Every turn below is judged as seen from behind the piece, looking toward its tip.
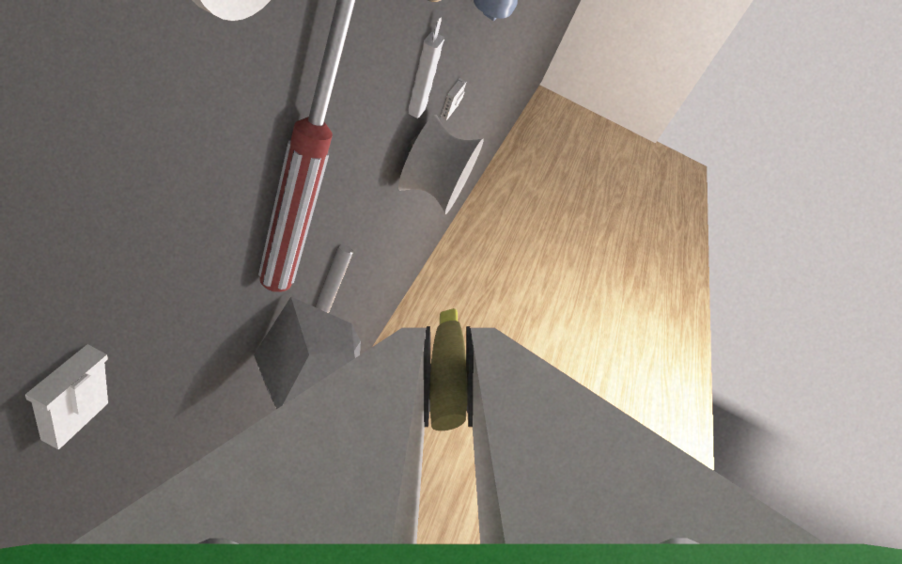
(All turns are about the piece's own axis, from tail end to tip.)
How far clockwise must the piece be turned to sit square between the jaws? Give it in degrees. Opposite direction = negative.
16
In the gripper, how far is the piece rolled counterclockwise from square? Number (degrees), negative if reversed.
16
